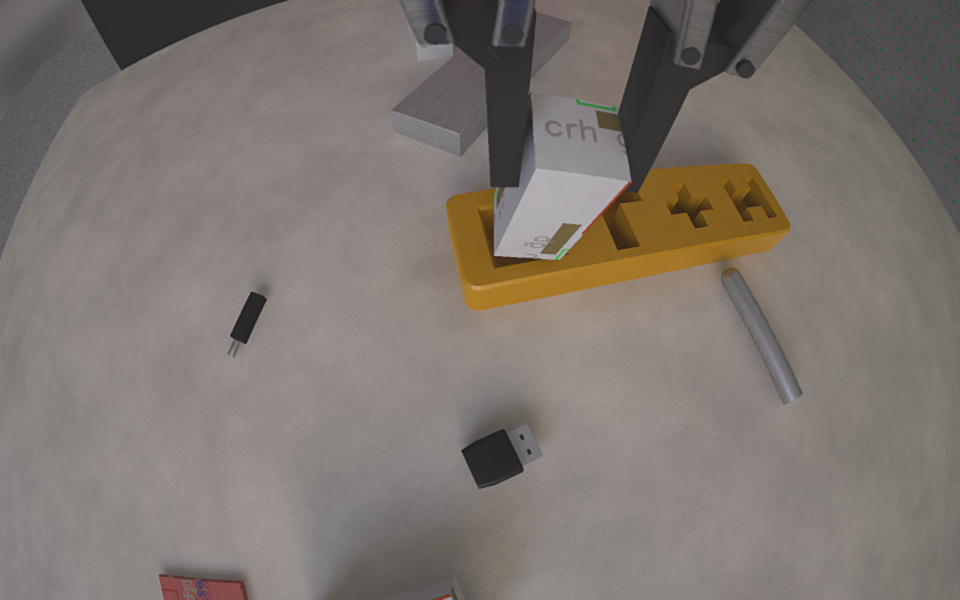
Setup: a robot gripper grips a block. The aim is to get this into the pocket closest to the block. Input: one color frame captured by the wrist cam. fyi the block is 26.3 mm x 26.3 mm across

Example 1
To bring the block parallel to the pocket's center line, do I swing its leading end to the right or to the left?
Right

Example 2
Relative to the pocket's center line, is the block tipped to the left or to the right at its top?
Right

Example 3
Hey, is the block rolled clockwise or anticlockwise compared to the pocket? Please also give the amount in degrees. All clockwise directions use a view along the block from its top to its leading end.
Clockwise, 12°

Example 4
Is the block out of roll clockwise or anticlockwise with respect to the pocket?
Clockwise

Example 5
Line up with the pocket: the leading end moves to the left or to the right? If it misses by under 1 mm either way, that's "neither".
Left

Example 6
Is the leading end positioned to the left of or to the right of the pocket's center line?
Right

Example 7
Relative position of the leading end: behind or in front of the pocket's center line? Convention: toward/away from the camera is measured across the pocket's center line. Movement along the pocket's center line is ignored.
In front

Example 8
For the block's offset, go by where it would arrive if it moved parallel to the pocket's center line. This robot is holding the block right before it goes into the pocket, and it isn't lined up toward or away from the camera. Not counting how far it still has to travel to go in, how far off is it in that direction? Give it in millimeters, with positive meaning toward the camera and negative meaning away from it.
+3.7 mm

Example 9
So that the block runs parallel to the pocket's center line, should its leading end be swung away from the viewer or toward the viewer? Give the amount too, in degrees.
Toward, 9°

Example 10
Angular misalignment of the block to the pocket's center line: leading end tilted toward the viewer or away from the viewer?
Away

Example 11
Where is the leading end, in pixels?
(526, 227)

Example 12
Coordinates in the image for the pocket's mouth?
(521, 229)

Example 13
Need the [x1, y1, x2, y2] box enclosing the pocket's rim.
[481, 198, 564, 264]

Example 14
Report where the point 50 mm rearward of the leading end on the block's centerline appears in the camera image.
(566, 159)

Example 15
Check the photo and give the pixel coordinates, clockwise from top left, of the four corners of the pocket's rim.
(481, 208), (544, 198), (564, 252), (496, 264)

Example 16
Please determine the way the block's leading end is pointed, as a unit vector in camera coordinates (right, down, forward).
[-0.13, 0.24, 0.96]

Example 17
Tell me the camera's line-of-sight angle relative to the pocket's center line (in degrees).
35°

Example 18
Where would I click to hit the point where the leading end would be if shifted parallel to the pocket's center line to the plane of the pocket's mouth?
(524, 237)

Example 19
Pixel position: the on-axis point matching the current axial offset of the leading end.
(523, 219)
